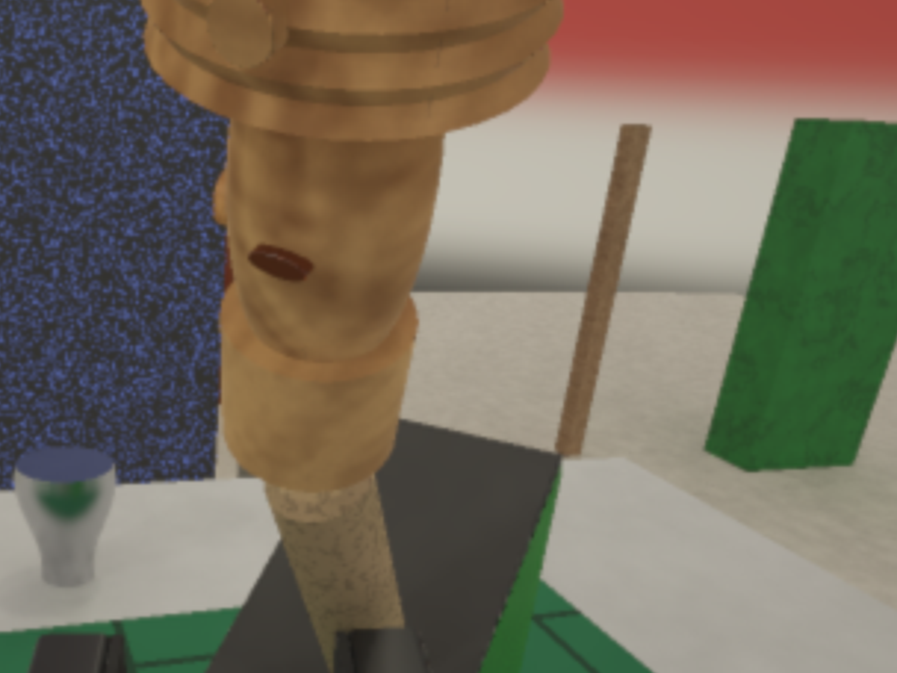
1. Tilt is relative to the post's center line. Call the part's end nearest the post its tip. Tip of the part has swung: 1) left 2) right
1
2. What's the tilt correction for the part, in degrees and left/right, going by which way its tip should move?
14° right
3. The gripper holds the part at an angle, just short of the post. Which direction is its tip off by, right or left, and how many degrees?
Left, 14 degrees
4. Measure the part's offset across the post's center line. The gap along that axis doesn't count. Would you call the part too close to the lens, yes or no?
Yes
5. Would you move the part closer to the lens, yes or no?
No
